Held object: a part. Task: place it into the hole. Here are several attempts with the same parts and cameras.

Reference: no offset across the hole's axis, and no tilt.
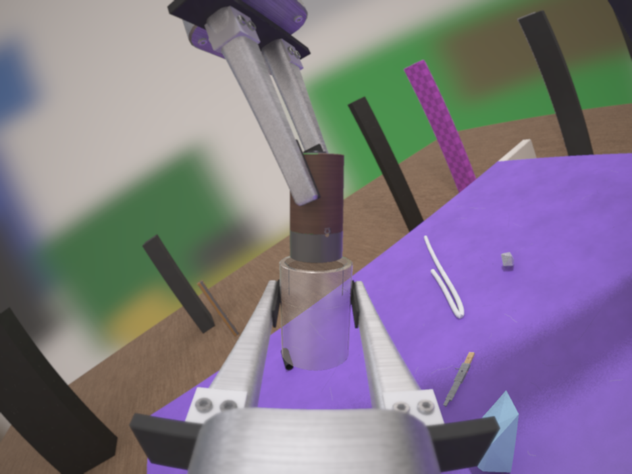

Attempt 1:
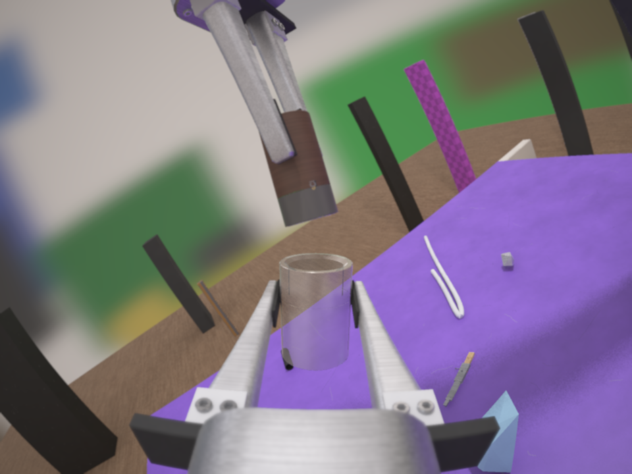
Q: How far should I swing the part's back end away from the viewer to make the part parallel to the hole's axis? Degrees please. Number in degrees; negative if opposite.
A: -8.6

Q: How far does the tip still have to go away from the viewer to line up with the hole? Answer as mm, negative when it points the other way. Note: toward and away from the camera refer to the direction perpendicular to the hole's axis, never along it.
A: 5.3

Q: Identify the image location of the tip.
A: [311, 220]

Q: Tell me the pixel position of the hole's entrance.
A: [316, 261]

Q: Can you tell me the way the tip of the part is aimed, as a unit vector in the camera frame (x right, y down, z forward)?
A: [0.27, 0.96, 0.04]

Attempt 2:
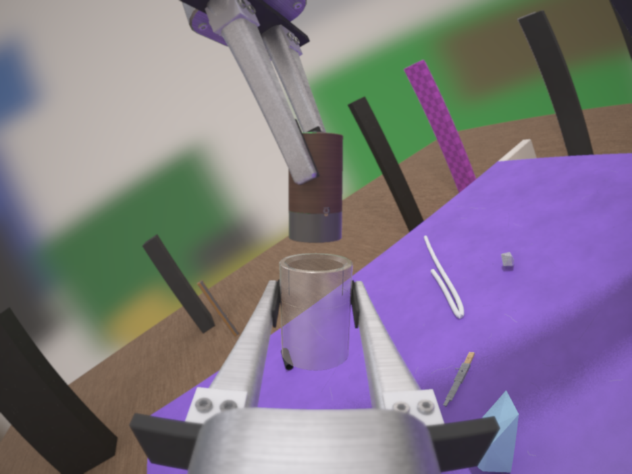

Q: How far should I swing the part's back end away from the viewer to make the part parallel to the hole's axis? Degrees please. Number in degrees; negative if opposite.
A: 0.0

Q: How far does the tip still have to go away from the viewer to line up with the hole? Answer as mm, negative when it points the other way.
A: -0.2

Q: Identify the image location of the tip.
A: [315, 237]

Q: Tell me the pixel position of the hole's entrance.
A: [316, 261]

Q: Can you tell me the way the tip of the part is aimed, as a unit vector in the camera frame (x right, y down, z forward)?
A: [-0.01, 0.98, 0.19]

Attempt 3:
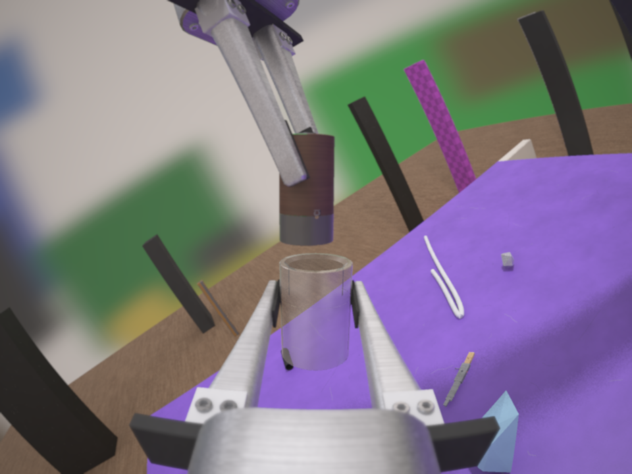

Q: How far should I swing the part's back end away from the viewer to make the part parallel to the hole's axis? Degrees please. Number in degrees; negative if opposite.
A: 0.0

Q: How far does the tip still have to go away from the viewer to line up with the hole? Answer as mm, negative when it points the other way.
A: 2.3

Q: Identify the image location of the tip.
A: [306, 240]

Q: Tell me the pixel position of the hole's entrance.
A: [316, 261]

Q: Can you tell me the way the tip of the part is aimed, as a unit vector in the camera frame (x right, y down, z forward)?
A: [-0.01, 0.98, 0.19]

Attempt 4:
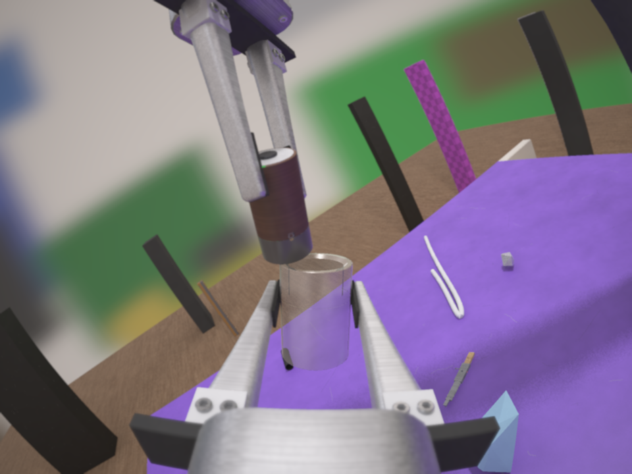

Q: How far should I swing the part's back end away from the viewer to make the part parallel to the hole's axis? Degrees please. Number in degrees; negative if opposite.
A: 20.0

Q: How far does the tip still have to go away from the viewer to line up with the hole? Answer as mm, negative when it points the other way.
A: -5.6

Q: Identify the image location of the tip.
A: [287, 249]

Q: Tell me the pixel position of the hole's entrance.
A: [316, 261]

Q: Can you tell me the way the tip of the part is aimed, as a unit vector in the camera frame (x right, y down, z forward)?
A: [0.14, 0.85, 0.51]

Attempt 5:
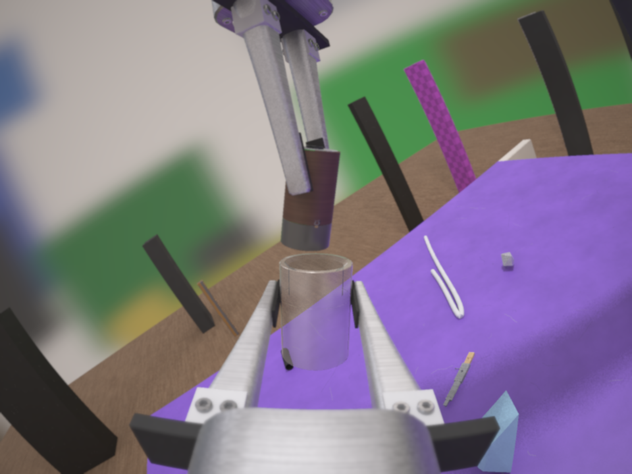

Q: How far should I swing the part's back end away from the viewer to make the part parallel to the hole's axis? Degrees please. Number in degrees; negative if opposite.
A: 6.6

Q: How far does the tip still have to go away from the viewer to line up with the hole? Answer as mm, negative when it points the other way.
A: -14.0

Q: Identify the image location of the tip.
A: [304, 243]

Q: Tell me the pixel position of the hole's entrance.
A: [316, 261]

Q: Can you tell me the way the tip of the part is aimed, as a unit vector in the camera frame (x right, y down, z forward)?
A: [-0.11, 0.95, 0.30]

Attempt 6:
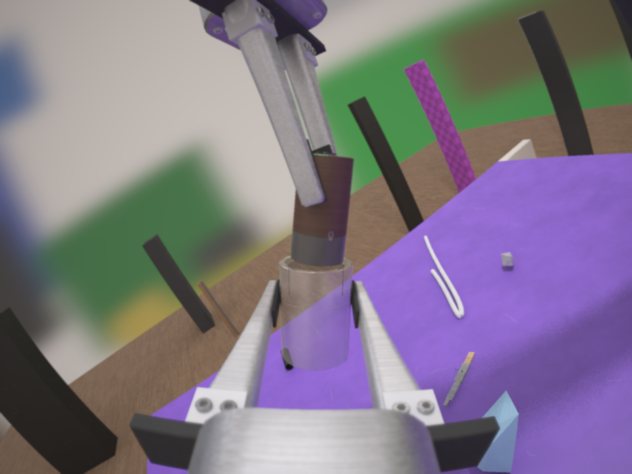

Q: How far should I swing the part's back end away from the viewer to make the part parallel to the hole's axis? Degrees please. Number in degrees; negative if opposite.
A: 1.0

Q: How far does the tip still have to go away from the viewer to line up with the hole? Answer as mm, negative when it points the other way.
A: 2.5

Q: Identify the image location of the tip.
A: [316, 258]

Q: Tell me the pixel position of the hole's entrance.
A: [316, 261]

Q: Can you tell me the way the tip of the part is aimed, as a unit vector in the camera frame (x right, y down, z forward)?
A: [-0.09, 0.97, 0.21]

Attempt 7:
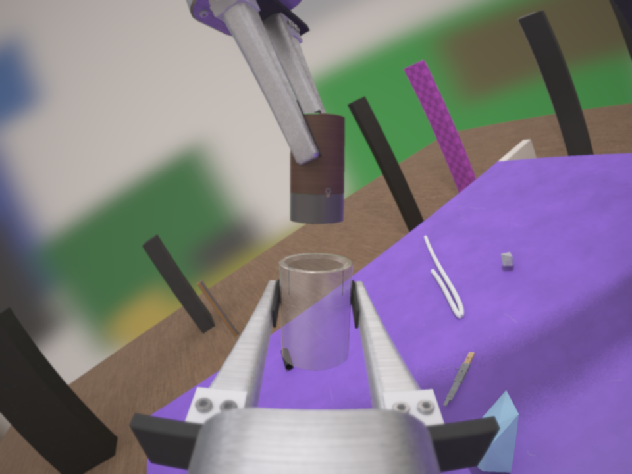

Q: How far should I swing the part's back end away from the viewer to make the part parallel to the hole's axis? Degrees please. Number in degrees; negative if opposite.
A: -0.1

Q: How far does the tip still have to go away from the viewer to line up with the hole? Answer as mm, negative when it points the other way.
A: 0.1

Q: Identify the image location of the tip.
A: [316, 220]

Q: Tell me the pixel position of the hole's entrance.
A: [316, 261]

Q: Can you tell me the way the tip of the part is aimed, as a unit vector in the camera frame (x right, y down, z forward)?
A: [-0.01, 0.98, 0.19]
